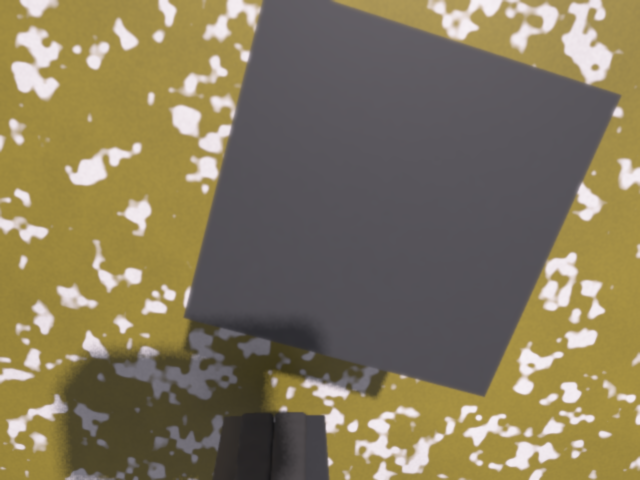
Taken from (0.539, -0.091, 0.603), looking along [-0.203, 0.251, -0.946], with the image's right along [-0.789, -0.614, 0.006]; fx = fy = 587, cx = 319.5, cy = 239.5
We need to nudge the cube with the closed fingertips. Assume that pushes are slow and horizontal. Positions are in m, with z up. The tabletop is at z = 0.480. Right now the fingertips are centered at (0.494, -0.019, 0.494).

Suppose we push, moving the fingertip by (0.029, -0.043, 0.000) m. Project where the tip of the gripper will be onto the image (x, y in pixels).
(288, 217)

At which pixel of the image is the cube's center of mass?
(373, 175)

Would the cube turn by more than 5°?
Yes.
